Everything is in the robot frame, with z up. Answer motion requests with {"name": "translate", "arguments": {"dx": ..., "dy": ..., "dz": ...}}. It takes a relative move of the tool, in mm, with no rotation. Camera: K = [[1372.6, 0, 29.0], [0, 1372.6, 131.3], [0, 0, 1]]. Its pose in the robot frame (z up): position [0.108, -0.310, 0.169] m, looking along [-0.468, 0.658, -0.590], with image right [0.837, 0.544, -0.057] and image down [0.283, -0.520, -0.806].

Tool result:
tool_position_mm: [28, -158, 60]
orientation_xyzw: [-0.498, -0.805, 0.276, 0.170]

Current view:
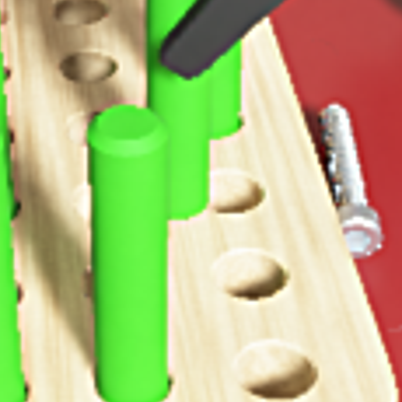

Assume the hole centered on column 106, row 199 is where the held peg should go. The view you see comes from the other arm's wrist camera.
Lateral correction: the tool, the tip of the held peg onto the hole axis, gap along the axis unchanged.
{"name": "translate", "arguments": {"dx": -11, "dy": -4, "dz": 0}}

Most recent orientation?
[-0.498, -0.805, 0.276, 0.170]
